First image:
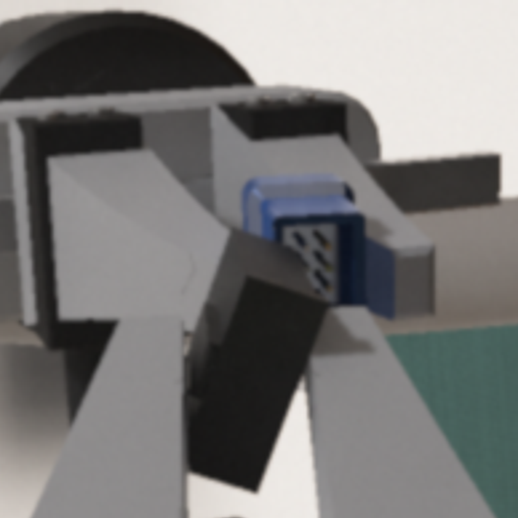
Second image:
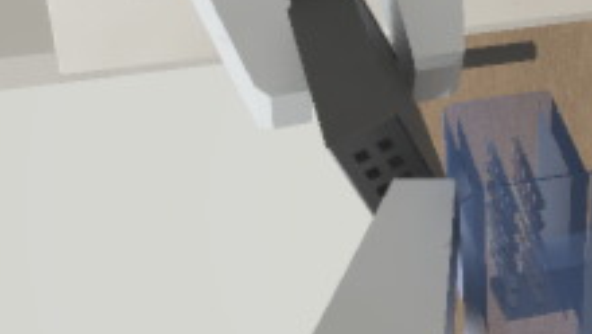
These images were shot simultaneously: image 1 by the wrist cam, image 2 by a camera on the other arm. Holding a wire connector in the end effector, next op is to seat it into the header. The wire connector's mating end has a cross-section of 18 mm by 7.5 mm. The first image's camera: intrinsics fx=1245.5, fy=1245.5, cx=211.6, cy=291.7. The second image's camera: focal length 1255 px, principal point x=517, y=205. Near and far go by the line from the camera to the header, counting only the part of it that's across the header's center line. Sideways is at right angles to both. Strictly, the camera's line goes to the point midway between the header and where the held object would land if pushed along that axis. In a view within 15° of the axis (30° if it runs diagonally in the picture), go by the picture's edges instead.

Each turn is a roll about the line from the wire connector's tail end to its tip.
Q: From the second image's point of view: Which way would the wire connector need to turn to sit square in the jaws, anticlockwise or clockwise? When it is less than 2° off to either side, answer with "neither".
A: Clockwise

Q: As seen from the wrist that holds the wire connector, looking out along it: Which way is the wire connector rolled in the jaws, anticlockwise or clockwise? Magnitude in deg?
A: Clockwise, 22°
